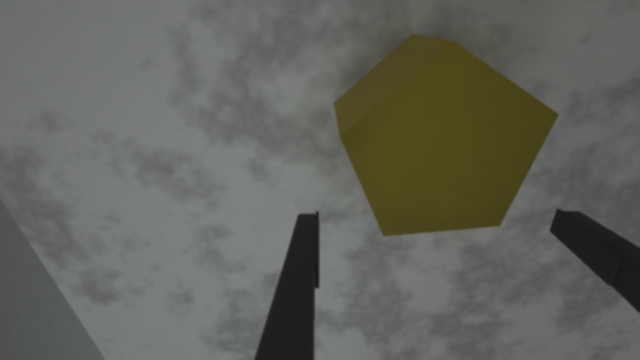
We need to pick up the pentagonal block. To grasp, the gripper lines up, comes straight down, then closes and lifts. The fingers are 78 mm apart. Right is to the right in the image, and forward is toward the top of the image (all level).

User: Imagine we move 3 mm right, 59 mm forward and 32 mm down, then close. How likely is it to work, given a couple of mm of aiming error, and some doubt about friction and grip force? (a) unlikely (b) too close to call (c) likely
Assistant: a
